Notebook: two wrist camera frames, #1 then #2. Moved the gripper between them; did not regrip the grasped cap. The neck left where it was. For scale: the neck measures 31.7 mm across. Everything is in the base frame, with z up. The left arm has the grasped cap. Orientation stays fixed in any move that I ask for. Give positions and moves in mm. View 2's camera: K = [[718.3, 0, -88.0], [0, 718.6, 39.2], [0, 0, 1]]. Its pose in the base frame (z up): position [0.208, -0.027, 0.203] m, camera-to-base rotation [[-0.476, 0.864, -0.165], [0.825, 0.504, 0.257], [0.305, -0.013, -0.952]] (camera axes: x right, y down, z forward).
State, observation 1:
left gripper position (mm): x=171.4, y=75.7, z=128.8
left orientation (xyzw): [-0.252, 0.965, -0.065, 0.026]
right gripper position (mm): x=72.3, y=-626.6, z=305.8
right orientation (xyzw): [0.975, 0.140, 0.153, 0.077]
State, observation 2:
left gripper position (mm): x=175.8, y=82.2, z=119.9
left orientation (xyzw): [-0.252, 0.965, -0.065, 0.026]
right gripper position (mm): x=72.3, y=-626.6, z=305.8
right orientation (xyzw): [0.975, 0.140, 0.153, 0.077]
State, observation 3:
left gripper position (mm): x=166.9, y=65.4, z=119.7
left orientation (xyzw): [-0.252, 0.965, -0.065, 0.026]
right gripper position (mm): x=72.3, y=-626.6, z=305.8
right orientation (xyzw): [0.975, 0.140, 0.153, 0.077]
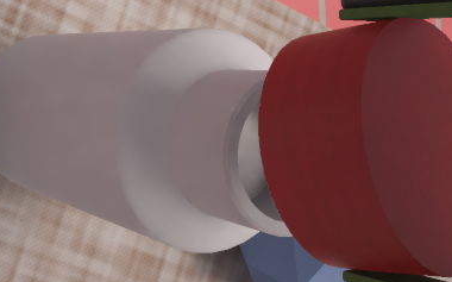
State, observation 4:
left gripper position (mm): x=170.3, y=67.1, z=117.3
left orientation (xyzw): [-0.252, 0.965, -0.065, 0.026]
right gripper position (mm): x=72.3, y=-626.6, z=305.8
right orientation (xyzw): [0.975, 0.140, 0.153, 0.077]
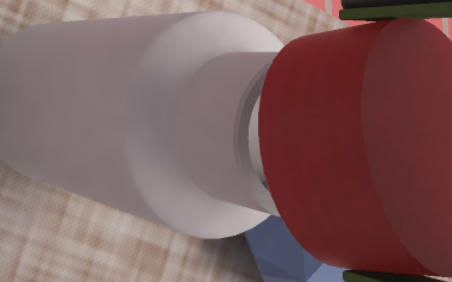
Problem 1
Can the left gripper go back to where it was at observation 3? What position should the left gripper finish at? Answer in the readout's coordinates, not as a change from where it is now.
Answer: x=166.9, y=65.4, z=119.7
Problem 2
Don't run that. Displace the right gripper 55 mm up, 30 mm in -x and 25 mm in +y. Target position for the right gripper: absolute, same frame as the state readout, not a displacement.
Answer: x=42.3, y=-601.6, z=360.8
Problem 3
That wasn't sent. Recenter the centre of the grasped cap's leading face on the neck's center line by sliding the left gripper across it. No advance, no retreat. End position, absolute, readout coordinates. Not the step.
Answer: x=164.8, y=77.3, z=117.3
